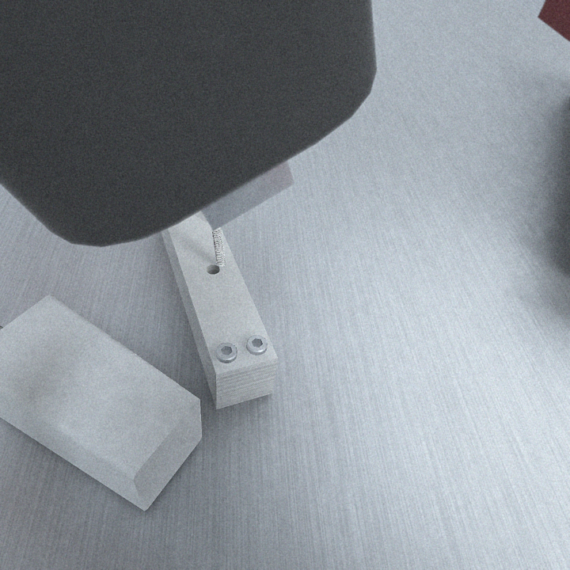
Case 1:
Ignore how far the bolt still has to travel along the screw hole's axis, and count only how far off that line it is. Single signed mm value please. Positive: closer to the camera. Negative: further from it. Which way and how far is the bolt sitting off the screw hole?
-1
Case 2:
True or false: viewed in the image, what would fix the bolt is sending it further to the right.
False
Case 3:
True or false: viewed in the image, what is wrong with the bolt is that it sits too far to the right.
True
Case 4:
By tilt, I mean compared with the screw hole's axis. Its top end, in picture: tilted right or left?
left
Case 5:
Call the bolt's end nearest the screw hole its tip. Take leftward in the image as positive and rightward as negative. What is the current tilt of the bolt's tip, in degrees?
-6°
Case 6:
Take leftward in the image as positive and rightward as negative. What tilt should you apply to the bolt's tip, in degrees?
6°
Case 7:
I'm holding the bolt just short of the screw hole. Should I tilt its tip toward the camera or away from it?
Away from the camera.
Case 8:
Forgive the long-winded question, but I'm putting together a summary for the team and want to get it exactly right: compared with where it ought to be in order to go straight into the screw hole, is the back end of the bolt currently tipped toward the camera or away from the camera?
Away
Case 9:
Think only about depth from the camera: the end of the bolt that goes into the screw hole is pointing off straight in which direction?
Toward the camera
